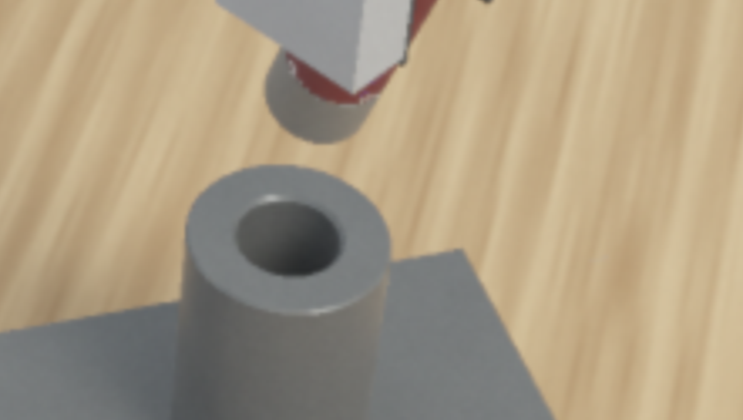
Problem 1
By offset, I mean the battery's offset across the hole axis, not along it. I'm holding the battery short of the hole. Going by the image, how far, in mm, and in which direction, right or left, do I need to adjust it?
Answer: 2 mm, left

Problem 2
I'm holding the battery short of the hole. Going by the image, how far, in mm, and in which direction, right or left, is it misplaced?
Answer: 2 mm, right

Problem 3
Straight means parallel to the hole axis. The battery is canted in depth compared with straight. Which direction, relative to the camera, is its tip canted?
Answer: Away from the camera

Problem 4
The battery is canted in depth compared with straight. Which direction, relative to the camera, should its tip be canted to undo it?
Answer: Toward the camera

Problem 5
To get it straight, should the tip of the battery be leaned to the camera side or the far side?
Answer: Lean it 18° to the camera side.

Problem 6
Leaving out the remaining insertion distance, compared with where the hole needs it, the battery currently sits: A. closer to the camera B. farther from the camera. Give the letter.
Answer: A

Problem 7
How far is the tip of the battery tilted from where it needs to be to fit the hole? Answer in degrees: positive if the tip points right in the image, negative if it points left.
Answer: -11°

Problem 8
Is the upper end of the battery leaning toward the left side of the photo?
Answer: No
